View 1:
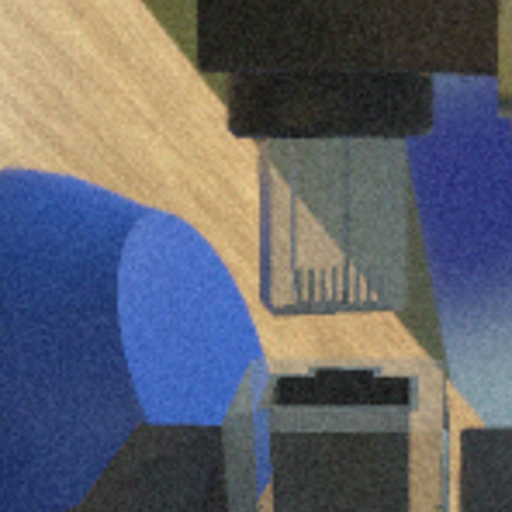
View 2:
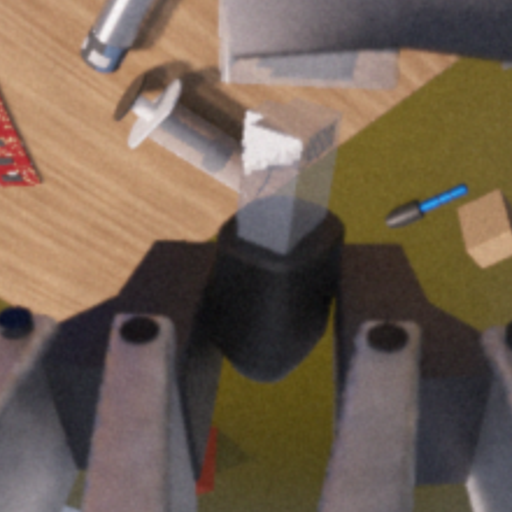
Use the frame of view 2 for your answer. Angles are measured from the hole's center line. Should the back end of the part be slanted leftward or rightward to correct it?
It should be slanted rightward.

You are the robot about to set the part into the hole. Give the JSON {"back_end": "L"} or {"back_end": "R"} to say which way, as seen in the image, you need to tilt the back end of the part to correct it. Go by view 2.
{"back_end": "R"}

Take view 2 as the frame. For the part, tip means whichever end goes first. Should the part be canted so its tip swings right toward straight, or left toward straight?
Left

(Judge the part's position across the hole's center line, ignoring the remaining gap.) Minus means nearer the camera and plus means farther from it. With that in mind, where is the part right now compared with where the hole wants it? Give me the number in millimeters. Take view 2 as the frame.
+1.1 mm

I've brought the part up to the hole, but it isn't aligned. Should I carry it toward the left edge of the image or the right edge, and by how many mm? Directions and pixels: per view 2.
The right edge, 2.2 mm

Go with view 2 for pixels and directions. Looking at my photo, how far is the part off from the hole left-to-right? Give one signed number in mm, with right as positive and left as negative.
-2.2 mm
